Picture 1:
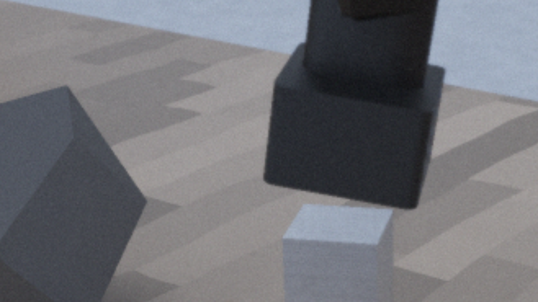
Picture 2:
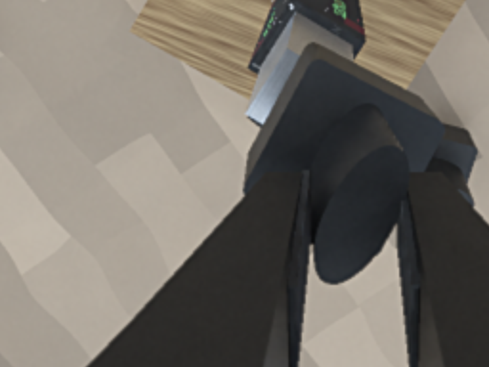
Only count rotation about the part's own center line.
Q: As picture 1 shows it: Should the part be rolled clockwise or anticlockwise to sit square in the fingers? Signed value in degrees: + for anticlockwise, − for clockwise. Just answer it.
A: 29
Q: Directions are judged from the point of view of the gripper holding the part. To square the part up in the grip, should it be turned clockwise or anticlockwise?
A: Anticlockwise
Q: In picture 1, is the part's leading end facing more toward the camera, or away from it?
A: Away
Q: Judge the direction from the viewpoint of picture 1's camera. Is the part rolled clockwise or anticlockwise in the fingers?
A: Clockwise
